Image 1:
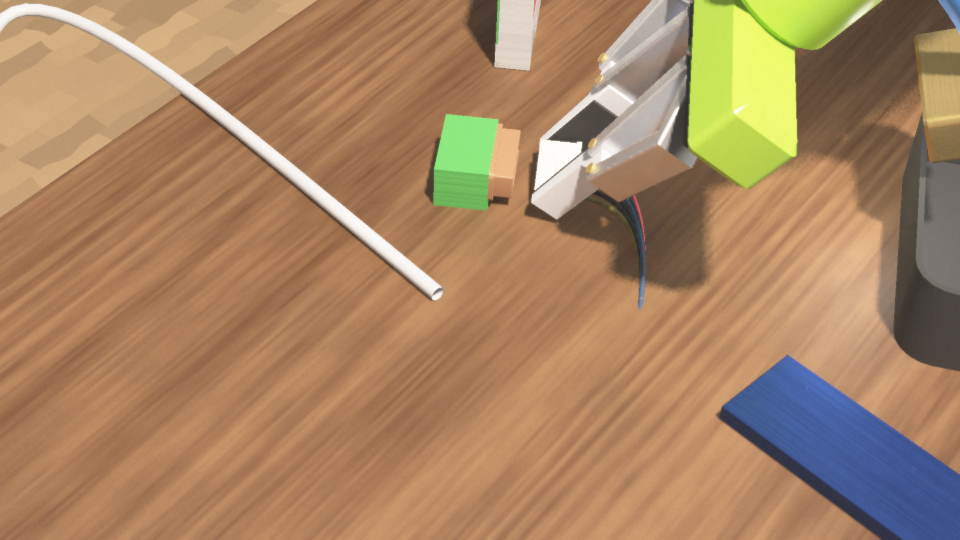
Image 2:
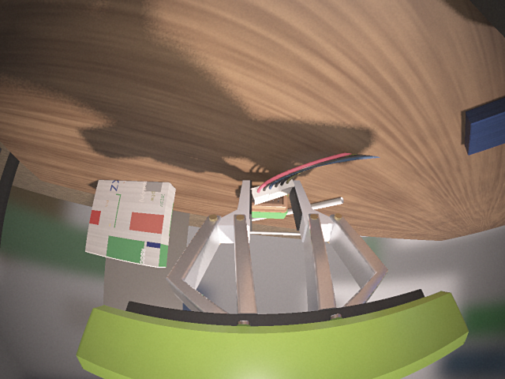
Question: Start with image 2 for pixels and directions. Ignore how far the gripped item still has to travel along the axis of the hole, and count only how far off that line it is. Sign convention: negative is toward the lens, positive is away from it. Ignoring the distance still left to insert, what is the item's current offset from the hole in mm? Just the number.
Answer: 1.0
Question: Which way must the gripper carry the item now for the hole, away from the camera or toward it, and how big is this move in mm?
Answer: Toward the camera, 1.0 mm.
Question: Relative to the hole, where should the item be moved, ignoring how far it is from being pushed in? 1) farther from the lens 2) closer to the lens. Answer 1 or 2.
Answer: 2
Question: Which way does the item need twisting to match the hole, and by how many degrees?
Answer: Clockwise, 21°
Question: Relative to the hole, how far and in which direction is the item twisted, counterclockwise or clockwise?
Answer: It's twisted 21° counterclockwise.
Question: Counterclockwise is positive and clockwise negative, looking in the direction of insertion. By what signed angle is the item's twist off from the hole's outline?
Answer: +21°
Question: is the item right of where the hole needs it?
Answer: yes
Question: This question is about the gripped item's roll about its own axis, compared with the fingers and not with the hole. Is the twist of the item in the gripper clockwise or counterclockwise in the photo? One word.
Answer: counterclockwise
